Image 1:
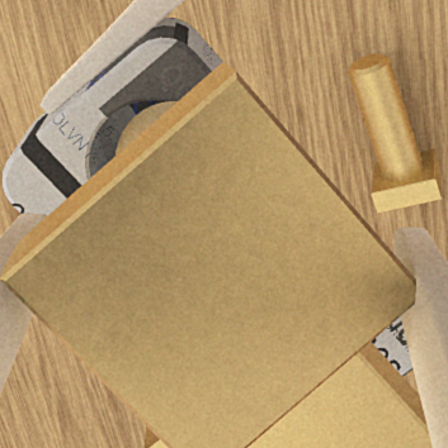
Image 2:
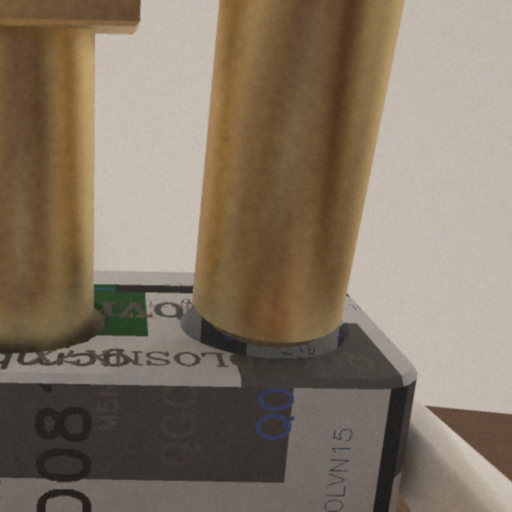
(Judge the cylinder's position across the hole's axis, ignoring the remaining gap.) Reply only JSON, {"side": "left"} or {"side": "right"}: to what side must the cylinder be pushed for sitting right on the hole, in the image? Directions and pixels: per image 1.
{"side": "left"}

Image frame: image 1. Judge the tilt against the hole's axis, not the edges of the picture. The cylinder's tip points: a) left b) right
a

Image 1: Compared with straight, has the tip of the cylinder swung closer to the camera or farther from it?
farther

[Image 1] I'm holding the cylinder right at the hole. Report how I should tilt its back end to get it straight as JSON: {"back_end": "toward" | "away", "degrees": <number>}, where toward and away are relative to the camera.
{"back_end": "away", "degrees": 7}

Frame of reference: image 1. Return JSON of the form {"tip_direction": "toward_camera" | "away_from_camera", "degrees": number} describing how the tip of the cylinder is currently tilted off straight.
{"tip_direction": "away_from_camera", "degrees": 7}

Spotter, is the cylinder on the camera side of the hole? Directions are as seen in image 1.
Yes
